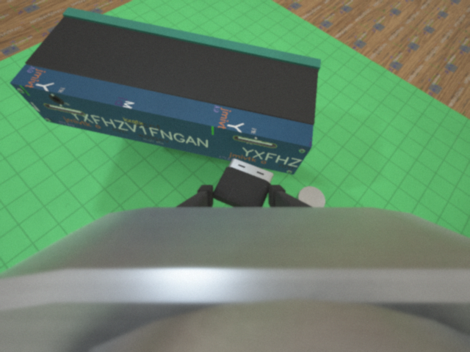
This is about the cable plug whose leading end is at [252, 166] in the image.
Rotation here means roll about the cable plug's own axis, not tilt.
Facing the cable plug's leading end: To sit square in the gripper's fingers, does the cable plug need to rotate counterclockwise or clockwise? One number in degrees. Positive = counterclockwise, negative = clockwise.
0
